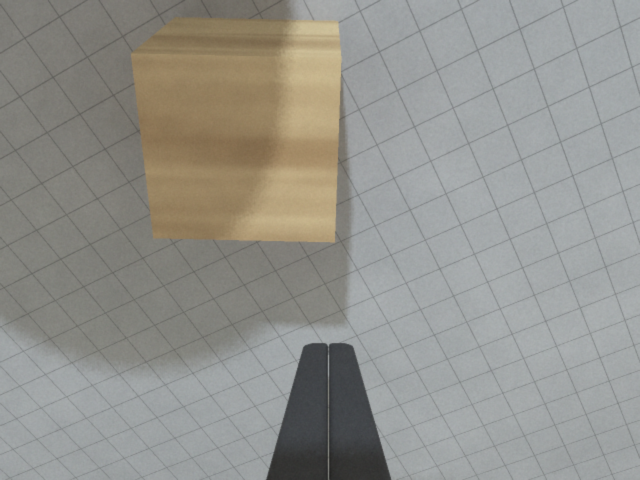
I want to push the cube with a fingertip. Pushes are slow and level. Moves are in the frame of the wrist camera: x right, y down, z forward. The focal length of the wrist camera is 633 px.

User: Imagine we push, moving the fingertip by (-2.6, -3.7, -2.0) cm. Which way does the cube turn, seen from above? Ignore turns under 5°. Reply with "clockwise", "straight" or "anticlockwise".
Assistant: clockwise
